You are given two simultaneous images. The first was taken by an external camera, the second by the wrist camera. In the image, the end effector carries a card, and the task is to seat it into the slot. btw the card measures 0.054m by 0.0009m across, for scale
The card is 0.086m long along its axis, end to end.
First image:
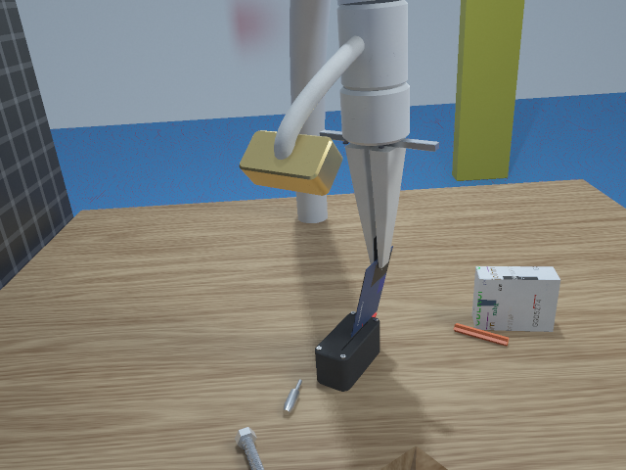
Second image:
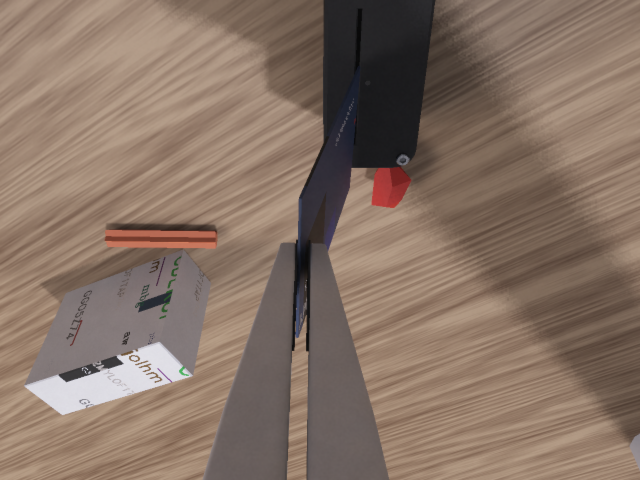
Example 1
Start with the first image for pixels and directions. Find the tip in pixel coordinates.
(364,323)
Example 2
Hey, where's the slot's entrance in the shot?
(355,335)
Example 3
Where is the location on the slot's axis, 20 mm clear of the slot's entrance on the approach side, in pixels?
(354,318)
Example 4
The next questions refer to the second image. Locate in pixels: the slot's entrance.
(356,82)
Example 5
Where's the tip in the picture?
(353,131)
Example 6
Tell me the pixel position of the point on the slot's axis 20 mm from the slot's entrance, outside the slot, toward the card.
(359,108)
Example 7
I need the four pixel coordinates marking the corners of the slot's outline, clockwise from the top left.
(358,11), (362,11), (355,143), (352,143)
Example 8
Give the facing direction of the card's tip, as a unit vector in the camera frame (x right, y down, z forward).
[0.23, -0.61, 0.76]
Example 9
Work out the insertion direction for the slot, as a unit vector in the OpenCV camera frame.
[0.00, -0.65, 0.76]
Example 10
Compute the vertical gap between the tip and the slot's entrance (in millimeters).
2 mm
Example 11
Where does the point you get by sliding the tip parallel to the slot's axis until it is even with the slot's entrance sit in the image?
(353,128)
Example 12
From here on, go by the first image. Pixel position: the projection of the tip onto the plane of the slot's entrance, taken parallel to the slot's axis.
(364,325)
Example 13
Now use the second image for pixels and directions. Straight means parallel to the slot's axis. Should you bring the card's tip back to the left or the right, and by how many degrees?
The left, 13°
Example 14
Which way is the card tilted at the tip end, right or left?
Right
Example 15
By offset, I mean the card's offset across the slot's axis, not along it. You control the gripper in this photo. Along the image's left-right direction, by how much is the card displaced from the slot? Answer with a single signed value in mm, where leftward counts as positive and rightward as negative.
+3 mm
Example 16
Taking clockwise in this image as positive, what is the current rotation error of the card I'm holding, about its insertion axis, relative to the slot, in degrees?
+2°
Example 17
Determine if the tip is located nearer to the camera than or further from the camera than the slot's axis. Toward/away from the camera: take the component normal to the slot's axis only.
further
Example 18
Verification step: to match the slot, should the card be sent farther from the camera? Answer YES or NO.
NO
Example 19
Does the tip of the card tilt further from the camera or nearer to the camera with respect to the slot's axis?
further
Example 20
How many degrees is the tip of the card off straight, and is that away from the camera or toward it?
3°, away from the camera
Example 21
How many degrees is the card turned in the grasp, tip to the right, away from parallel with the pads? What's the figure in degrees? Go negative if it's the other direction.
13
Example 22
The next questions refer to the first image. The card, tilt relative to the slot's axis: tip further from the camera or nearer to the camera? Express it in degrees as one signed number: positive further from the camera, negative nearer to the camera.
8
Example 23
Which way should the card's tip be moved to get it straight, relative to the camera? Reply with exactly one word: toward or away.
toward
